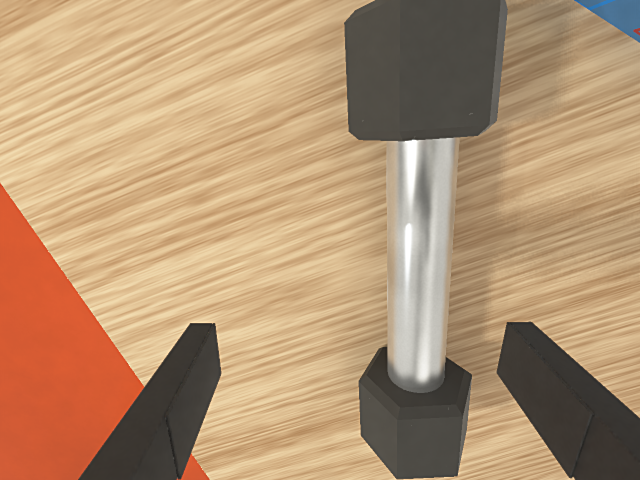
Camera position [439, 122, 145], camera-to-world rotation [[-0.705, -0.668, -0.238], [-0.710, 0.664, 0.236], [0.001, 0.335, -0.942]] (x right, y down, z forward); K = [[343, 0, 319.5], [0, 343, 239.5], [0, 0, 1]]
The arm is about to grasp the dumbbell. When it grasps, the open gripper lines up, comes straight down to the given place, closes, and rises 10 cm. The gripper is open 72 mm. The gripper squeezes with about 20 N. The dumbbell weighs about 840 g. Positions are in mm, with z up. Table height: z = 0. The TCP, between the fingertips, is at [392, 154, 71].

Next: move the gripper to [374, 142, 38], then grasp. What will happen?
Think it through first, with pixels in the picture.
Open fingertips: [306, 299] and [511, 298]
Their height above the table: 38 mm
Way in: clear.
Between the pads: nothing. They close 4 mm short of it.
Answer: The fingers miss it, and close on air.
